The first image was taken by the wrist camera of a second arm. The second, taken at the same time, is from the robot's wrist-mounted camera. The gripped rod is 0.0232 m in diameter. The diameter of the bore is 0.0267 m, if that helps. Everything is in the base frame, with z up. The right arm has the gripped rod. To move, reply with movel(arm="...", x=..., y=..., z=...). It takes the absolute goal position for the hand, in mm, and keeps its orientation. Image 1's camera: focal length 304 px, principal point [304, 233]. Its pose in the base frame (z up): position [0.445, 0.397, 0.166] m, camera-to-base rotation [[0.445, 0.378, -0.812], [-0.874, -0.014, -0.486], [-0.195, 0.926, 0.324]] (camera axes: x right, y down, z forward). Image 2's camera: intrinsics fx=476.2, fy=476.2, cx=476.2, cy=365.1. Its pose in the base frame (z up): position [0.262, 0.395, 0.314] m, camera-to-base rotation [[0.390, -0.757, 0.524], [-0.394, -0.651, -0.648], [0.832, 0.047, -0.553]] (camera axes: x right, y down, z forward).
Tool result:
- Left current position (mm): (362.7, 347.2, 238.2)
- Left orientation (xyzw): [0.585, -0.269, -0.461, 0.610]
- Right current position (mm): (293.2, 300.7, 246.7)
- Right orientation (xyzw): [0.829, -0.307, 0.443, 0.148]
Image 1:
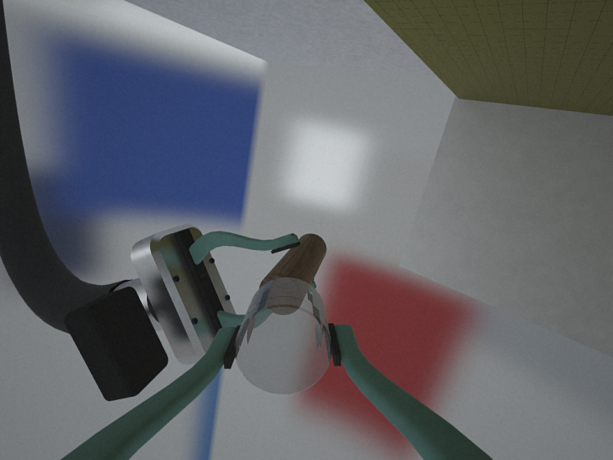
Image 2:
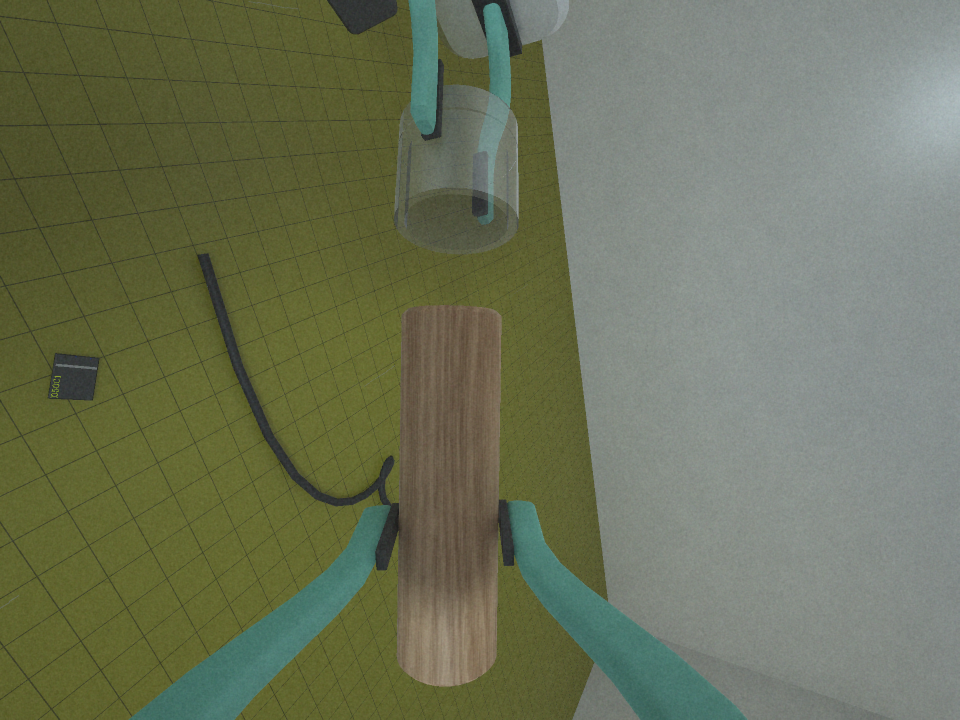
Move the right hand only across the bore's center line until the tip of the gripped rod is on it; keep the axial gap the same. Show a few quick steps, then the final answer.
Now at (293.2, 300.7, 246.7)
Move by (1.7, -4.1, -2.4)
x: 293.2 + 1.7 = 294.9
y: 300.7 - 4.1 = 296.6
z: 246.7 - 2.4 = 244.3
Answer: movel(arm="right", x=294.9, y=296.6, z=244.3)
